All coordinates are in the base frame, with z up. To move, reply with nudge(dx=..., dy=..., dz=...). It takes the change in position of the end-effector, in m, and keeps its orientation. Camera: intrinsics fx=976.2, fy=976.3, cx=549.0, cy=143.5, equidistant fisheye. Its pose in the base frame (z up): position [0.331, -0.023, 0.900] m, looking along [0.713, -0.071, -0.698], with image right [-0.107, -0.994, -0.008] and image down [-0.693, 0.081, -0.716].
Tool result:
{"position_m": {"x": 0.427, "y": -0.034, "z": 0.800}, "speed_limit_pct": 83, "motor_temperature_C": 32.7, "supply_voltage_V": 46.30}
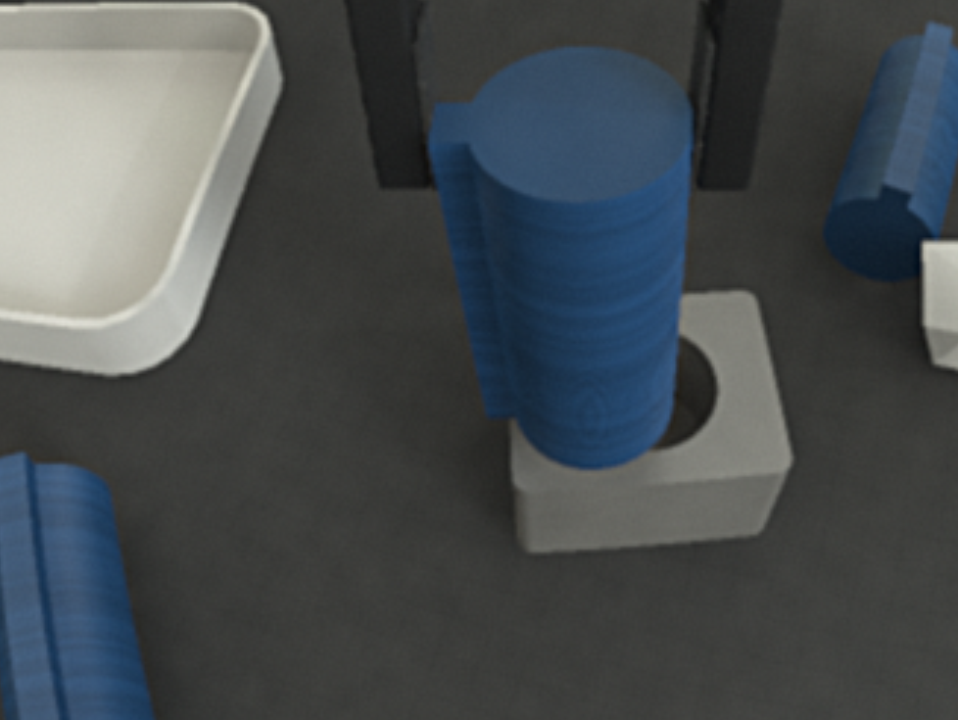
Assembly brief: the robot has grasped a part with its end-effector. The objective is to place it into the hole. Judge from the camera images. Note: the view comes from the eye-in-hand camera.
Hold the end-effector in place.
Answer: nudge(dx=0.000, dy=0.000, dz=0.000)

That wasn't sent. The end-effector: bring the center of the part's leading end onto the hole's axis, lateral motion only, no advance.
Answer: nudge(dx=0.007, dy=-0.011, dz=0.000)
